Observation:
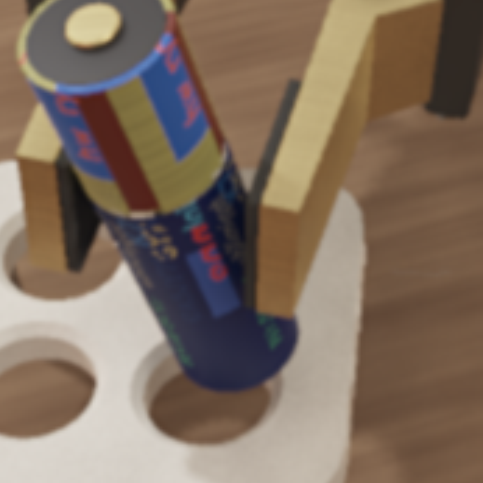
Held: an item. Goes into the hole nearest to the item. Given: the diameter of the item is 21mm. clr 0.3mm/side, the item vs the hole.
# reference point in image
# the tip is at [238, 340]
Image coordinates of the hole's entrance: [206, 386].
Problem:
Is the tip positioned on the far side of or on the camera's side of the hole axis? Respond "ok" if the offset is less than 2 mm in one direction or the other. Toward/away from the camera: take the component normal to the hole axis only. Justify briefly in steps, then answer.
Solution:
Tip at [238, 340], hole at [206, 386]
Gap along the axis ≈ 5.6 mm
Pushed straight in, it lands at [241, 361]
Its miss has a component of 19.1 px away from the camera
Scale that way ≈ 4.7 px/mm
Offset = 19.1 / 4.7 = 4.1 mm
=> Far side
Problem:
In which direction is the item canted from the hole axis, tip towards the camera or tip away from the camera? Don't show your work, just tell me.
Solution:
Away
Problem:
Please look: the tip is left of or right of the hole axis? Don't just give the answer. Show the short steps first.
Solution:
Tip at [238, 340], hole at [206, 386]
Gap along the axis ≈ 5.6 mm
Pushed straight in, it lands at [241, 361]
Its miss has a component of 38.3 px right
Scale that way ≈ 6.01 px/mm
Offset = 38.3 / 6.01 = 6.4 mm
=> Right
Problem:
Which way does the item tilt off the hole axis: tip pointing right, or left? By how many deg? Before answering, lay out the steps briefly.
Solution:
Tip at [238, 340]
50 mm back along its center line: [144, 136]
If it were straight, that would be at [206, 117]
The difference has a component of 64.7 px left
At about 7.24 px/mm, that's 64.7 / 7.24 = 8.9 mm
Its tail end leans asin(8.9 / 50) = 10° that way, so its tip points right
=> Right, 10 deg
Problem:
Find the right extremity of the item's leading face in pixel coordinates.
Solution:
[299, 324]
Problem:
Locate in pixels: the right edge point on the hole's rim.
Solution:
[270, 376]
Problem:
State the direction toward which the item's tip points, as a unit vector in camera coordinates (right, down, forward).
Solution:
[0.15, 0.53, 0.83]
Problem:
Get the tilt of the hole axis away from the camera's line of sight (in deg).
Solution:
38 deg
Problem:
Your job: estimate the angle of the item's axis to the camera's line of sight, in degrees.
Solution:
38 deg
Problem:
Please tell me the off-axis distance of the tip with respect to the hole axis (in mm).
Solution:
7.5 mm
